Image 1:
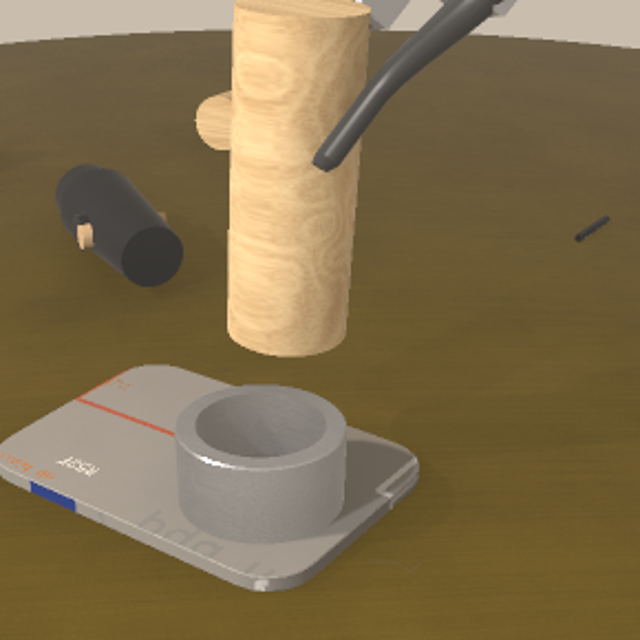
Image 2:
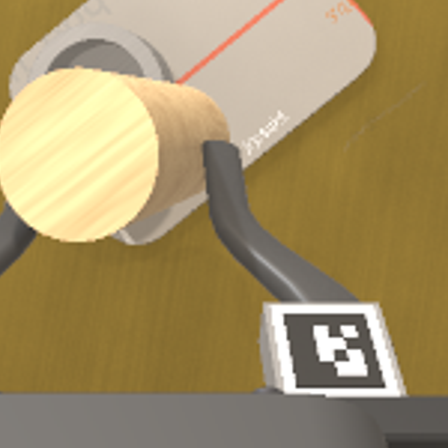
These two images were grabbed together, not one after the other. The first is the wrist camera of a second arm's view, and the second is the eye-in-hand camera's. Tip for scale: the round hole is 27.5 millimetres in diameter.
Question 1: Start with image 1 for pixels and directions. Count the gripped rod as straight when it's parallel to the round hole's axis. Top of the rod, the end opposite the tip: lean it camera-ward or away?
Away
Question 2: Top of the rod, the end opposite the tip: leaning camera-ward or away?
Camera-ward
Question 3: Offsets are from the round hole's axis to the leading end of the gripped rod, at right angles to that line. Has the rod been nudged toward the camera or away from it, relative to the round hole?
Away from it
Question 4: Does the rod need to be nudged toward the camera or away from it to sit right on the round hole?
Toward it
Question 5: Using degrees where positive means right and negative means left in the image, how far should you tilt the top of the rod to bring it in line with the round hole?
-2°
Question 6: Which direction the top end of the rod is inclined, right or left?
It is inclined to the right.
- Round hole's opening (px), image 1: x=260, y=423
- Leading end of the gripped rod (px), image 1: x=286, y=328
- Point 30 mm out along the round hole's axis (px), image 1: x=260, y=291
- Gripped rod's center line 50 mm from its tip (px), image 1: x=297, y=113
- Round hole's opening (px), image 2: x=93, y=93
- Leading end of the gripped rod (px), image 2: x=174, y=141
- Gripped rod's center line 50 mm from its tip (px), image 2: x=115, y=148
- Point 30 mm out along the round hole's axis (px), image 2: x=60, y=87
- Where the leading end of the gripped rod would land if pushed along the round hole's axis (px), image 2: x=181, y=140
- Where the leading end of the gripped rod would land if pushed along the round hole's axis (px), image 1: x=286, y=370
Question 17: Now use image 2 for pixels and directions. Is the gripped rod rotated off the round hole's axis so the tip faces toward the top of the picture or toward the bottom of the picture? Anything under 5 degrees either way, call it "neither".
neither
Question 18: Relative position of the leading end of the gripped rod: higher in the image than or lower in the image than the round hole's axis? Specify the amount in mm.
Lower, 11.8 mm
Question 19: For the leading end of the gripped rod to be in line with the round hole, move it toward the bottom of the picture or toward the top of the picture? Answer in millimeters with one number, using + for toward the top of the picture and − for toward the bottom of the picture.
11.8
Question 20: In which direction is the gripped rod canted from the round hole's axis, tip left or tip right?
Right
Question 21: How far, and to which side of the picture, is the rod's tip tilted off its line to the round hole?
3° to the right
